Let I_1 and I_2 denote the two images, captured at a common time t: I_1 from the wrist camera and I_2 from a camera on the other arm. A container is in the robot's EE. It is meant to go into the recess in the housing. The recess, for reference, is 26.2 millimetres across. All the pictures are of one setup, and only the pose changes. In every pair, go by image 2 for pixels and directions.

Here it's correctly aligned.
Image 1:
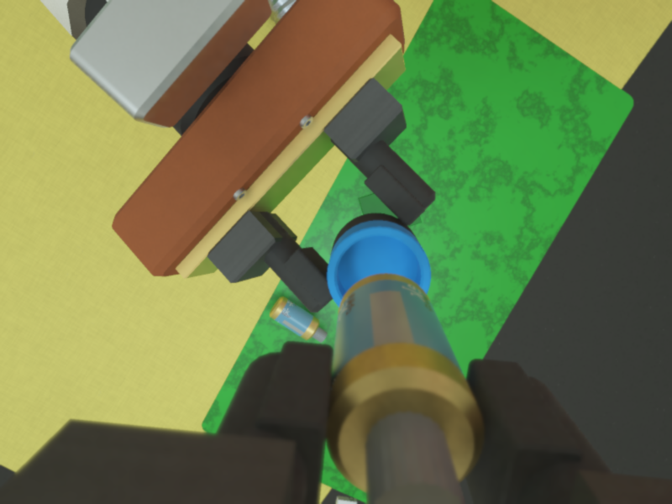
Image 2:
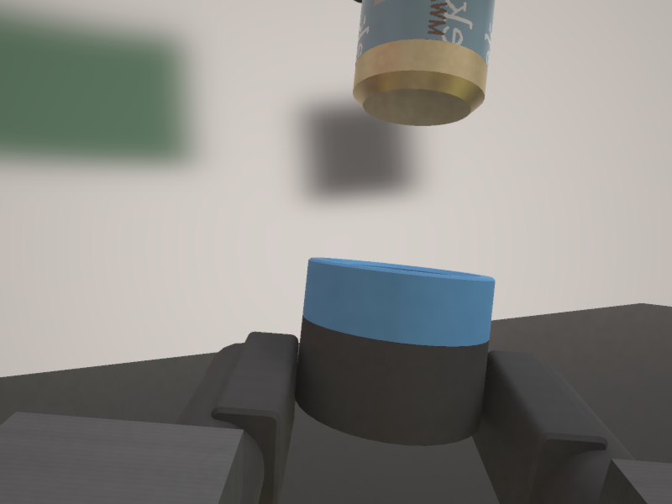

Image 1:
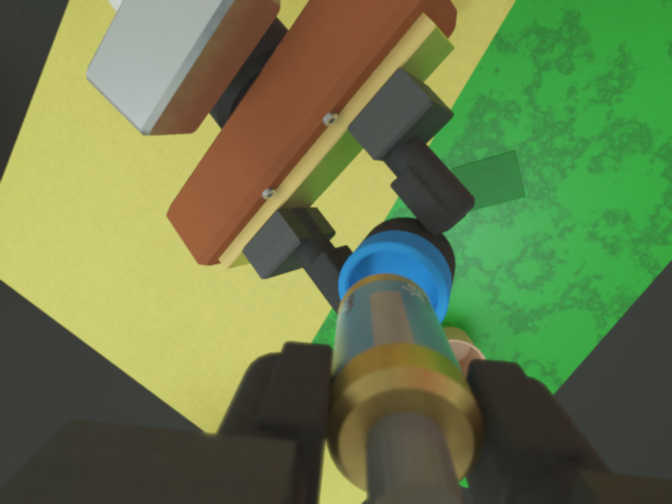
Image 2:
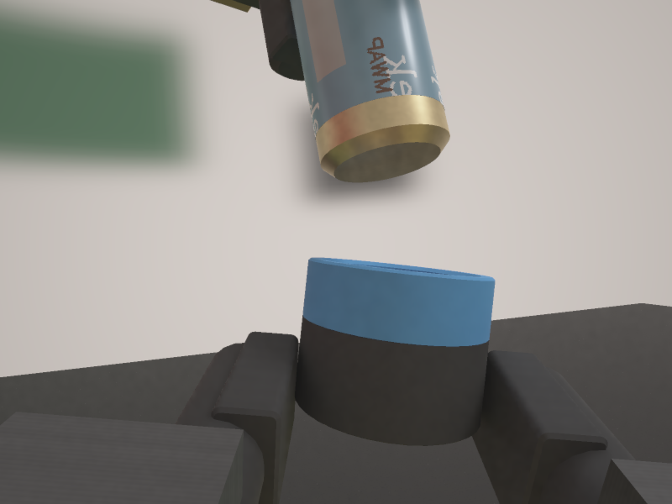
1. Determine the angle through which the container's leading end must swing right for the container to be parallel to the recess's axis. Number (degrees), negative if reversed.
-17
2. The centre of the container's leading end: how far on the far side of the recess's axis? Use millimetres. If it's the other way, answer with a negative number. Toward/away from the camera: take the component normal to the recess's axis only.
-1
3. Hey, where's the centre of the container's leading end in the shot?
(386, 164)
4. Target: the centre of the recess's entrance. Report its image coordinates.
(399, 266)
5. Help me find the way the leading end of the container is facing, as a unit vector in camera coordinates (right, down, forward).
[0.18, 0.97, -0.13]

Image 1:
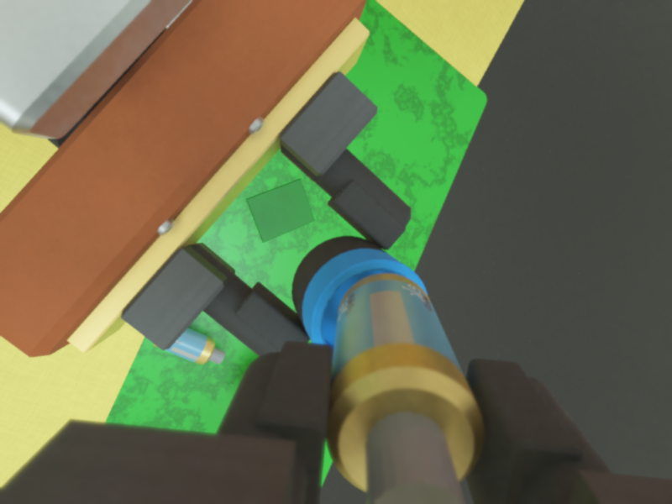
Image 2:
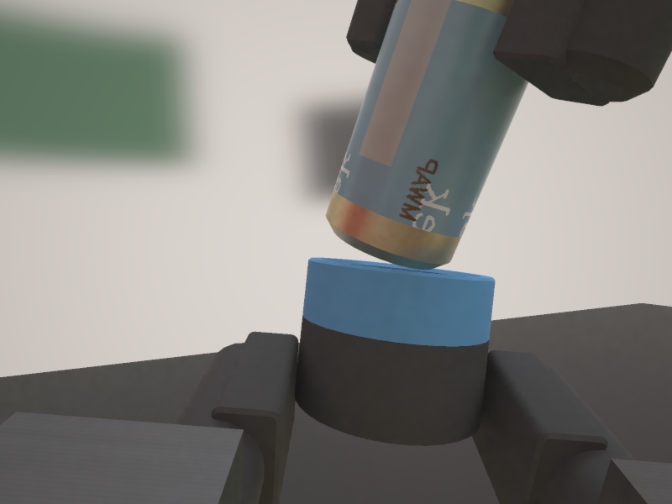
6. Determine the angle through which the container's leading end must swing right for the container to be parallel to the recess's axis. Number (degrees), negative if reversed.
15
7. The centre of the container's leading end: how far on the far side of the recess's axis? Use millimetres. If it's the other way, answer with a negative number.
-1
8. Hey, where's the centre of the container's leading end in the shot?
(384, 245)
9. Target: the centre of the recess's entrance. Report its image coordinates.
(399, 266)
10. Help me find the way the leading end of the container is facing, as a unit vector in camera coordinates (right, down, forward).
[-0.32, 0.91, 0.27]

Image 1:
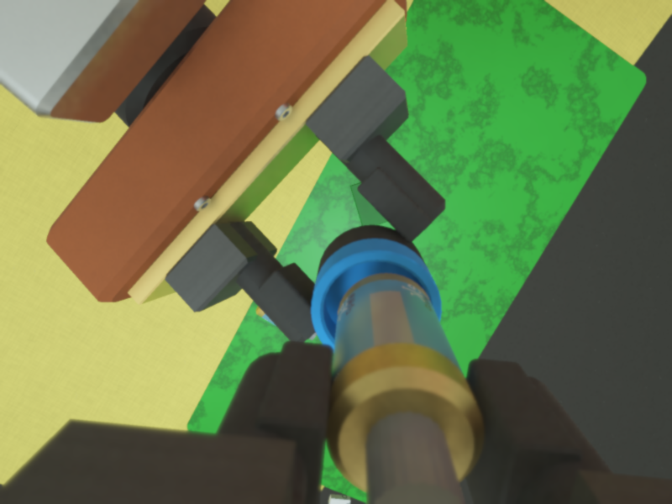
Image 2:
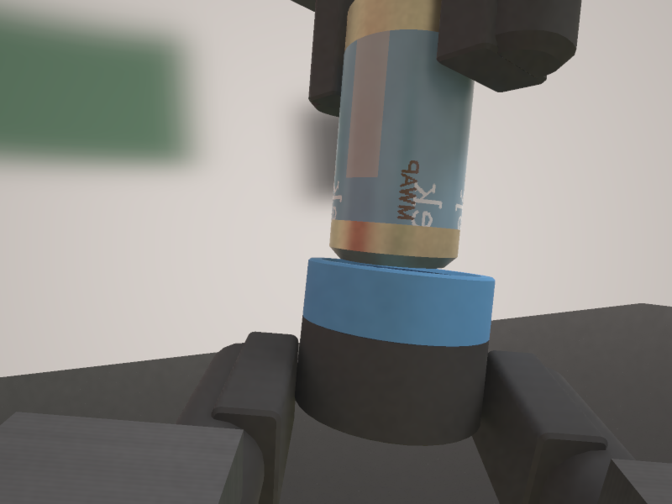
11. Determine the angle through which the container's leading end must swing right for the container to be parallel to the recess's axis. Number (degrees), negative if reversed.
-1
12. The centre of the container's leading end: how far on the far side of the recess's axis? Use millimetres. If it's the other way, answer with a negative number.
1
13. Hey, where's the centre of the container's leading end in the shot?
(391, 261)
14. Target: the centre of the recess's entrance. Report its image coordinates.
(399, 266)
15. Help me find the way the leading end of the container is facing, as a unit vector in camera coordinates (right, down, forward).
[-0.08, 1.00, 0.05]

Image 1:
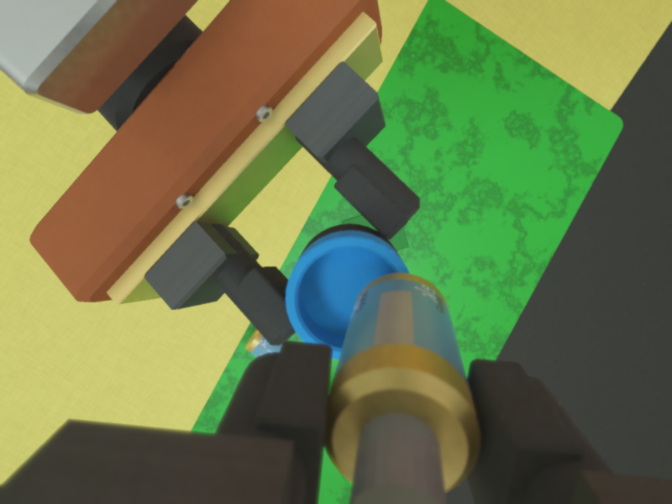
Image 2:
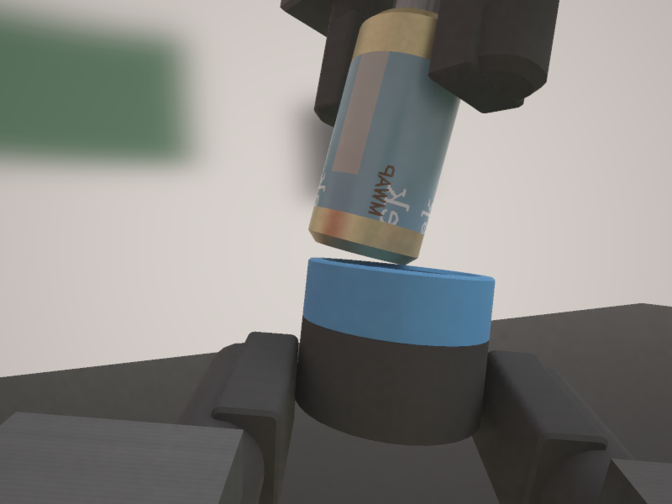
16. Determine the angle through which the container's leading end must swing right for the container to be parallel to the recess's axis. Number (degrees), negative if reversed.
9
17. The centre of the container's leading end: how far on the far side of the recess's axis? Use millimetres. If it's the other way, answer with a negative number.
10
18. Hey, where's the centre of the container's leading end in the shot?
(360, 253)
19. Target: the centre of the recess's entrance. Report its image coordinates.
(399, 266)
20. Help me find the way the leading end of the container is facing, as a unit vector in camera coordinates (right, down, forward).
[-0.25, 0.97, 0.04]
